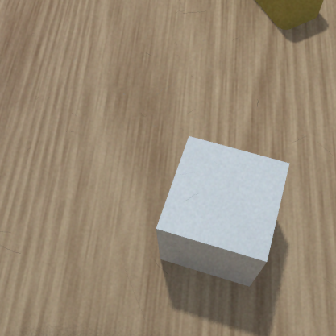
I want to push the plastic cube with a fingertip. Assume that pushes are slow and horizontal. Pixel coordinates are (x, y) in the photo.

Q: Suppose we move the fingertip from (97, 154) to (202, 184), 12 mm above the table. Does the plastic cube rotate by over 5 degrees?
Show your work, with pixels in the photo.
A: In the photo, it goes mostly right.
The center of mass is at (220, 214). Projected to the push's height, it's at (218, 221).
The push's line passes above the center of mass.
Pushing right, above the center of mass, turns it clockwise.
Answer: Yes
